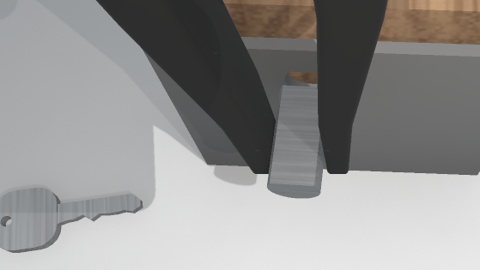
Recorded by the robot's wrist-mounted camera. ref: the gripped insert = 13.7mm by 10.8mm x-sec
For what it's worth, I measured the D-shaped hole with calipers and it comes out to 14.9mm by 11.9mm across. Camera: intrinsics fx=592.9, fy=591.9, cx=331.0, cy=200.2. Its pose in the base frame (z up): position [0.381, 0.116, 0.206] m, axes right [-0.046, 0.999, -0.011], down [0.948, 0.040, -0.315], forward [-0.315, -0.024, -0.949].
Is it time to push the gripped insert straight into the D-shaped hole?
Not yet. Tilt the gripped insert's back end 3° right, pivoting on its tip. Twist it 3° clockwise, as seen from its back end. Shift the gripped insert 1.7 mm right and 1.2 mm closer to the camera. Then push it straight in.
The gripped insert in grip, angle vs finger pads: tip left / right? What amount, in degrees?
right, 4°
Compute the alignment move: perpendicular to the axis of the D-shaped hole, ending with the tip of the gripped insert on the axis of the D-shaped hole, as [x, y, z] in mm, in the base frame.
[0.0, 1.7, 1.0]
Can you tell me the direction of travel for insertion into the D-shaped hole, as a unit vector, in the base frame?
[-1.00, 0.00, 0.00]
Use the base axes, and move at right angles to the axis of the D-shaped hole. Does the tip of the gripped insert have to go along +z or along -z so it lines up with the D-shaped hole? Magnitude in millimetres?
+z, 1.0 mm
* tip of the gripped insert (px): (305, 93)
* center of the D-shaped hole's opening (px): (312, 81)
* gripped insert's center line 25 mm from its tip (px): (294, 180)
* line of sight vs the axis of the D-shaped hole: 60°
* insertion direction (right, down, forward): [0.05, -0.95, 0.31]
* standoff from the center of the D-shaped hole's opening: 3.3 mm
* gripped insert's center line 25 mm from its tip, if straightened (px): (299, 180)
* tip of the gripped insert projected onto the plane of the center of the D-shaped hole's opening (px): (306, 82)
